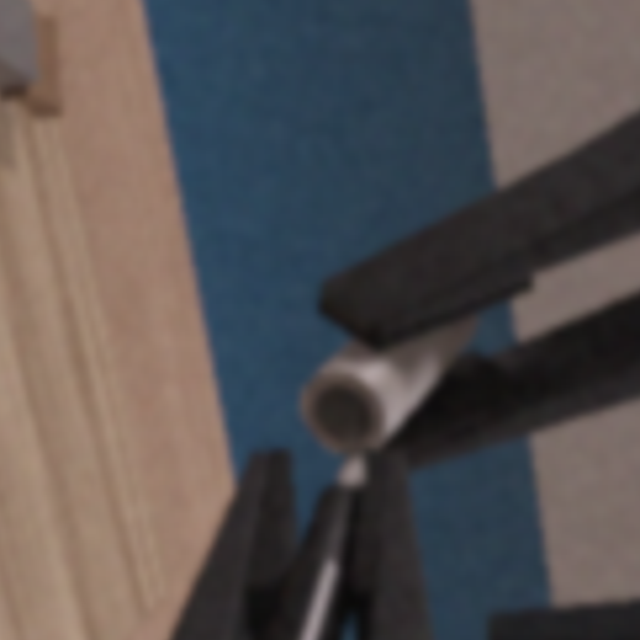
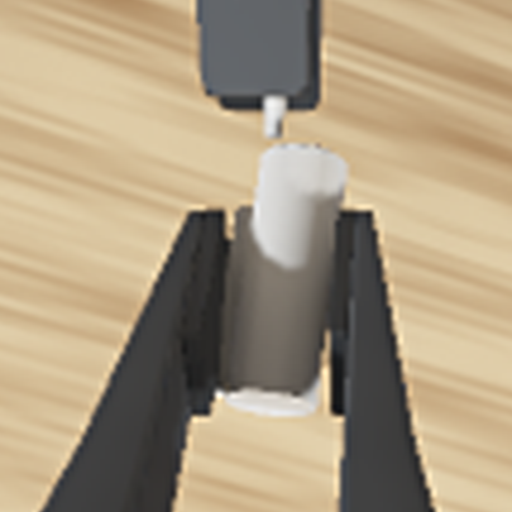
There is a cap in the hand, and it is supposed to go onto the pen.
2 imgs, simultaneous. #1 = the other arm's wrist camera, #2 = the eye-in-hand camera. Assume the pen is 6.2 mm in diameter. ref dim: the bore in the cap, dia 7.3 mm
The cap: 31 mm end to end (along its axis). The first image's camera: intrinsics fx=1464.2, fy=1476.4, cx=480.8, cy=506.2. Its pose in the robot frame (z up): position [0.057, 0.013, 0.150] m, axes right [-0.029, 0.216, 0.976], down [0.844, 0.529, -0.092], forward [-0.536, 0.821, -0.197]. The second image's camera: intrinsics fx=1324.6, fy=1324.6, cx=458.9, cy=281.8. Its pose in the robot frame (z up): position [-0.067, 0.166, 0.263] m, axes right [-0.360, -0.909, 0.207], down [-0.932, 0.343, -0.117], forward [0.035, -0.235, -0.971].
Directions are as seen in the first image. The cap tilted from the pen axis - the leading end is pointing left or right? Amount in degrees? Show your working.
Leading end at (343, 414)
20 mm back along its center line: (409, 344)
If it were straight, that would be at (372, 326)
The difference has a component of 40.9 px right
At about 8.08 px/mm, that's 40.9 / 8.08 = 5.1 mm
Its back end leans asin(5.1 / 20) = 15° that way, so its leading end points left
Answer: left, 15 deg

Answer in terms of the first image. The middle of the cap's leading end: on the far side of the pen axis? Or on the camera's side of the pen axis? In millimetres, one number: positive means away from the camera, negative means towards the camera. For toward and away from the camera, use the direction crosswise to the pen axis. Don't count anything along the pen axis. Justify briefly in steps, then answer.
The first image: leading end at (343, 414), pen at (357, 455)
The second image: leading end at (305, 161), pen at (274, 136)
Let g be the gap along the axis, d the offset away from the first image's camera, and s the offset to the right in the first image
s ≈ -2.9 mm
In the first image it looks 3.9 mm out along the axis: 0.59 g - 0.81 d - 0.01 s = 3.9
In the second image it looks 3.0 mm out along the axis: 0.97 g + 0.09 d - 0.2 s = 3.0
Solving: g = 2.8 mm, d = -2.8 mm
Answer: -2.8

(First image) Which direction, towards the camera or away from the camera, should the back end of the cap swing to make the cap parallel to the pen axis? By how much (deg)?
towards, 1 deg
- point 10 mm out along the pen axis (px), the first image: (371, 407)
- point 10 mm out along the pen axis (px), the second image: (273, 217)
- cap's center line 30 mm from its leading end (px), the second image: (271, 397)
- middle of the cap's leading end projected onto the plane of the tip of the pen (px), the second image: (305, 140)
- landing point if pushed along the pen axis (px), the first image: (338, 427)

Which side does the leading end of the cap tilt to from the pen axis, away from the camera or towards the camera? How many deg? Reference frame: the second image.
away, 13 deg

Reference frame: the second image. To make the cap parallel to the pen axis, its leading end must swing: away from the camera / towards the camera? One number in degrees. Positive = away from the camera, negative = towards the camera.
-13
